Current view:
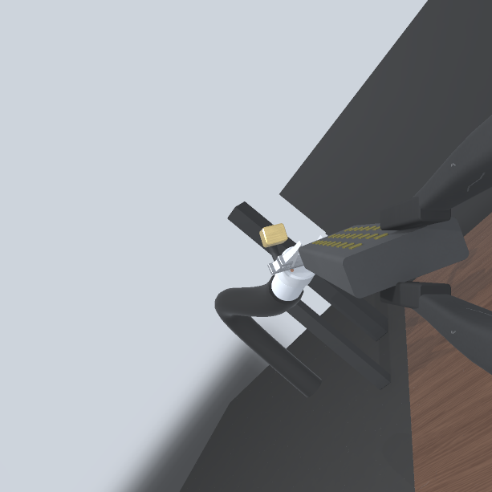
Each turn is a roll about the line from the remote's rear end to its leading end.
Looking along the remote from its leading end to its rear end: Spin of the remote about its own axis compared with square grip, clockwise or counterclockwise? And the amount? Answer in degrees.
Clockwise, 22°
